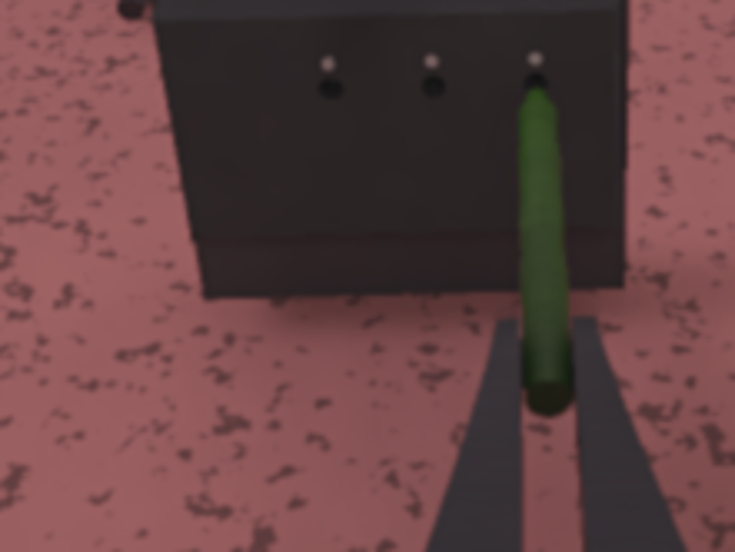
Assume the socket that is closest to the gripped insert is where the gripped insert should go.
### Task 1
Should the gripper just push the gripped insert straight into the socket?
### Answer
Yes. It's lined up and straight, so guide it straight in.
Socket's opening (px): (535, 84)
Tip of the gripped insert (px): (537, 98)
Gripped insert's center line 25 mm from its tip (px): (539, 173)
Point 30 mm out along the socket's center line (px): (539, 173)
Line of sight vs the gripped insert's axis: 27.5 deg
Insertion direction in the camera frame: [-0.01, -0.53, 0.85]
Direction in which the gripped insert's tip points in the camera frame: [-0.02, -0.53, 0.85]
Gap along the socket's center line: 0.49 cm
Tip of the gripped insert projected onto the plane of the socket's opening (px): (536, 85)
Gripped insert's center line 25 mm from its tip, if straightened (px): (539, 173)
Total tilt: 0.1 deg
